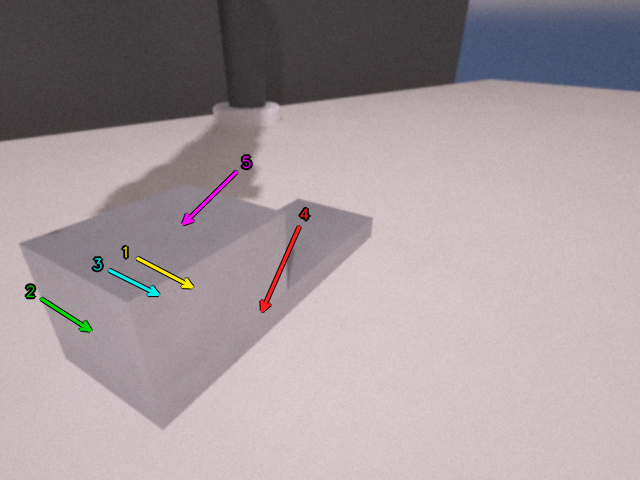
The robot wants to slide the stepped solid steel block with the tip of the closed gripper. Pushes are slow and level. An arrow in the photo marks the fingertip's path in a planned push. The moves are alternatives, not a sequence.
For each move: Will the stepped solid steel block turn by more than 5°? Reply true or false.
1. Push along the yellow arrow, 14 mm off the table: true
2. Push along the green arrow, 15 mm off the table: true
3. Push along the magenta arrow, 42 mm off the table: true
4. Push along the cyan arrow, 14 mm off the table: true
